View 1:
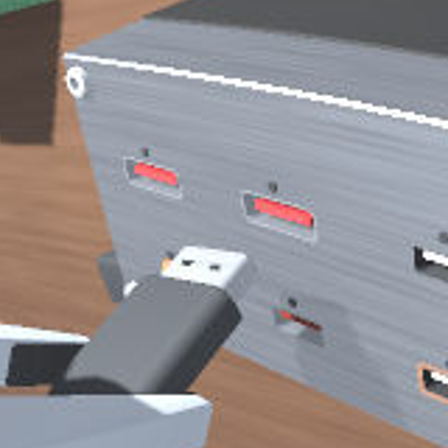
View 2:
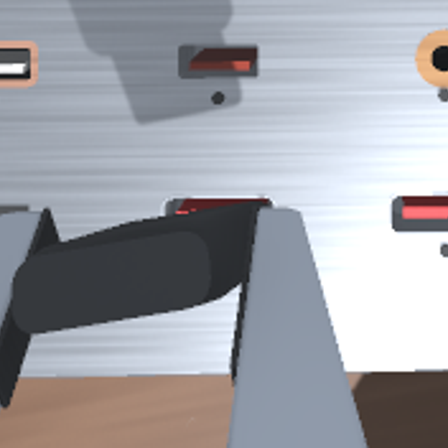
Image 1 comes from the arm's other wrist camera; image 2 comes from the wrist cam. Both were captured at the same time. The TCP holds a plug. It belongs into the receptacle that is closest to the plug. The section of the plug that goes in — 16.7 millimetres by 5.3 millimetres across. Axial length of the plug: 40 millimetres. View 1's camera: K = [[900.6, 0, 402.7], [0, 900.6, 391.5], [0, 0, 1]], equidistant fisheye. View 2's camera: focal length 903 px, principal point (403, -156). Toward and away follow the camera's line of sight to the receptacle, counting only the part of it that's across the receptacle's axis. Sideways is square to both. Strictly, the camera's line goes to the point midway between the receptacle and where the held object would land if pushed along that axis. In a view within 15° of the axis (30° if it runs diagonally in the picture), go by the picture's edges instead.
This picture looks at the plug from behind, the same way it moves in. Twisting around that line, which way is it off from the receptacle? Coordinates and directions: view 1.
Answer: Counterclockwise.

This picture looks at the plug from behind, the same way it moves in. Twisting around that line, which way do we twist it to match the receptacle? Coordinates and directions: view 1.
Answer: Clockwise.

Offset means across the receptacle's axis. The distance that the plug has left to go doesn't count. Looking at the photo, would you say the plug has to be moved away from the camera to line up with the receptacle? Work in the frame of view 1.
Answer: No

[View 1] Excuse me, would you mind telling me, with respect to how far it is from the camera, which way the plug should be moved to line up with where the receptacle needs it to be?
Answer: Nearer the camera

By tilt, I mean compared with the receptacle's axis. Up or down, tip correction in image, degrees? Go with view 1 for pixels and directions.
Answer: Down 14.7°

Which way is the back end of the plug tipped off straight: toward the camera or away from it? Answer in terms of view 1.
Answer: The back end is tipped away from the camera.

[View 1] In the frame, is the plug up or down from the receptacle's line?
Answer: It's down from the line in the frame.

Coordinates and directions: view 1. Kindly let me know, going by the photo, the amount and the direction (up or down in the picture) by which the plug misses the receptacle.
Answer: Down, 1 mm

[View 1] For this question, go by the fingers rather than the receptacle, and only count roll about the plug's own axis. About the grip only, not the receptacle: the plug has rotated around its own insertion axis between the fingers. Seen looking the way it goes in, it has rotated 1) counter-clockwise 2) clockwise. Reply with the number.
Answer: 1

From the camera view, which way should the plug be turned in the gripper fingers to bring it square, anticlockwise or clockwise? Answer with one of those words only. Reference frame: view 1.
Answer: clockwise
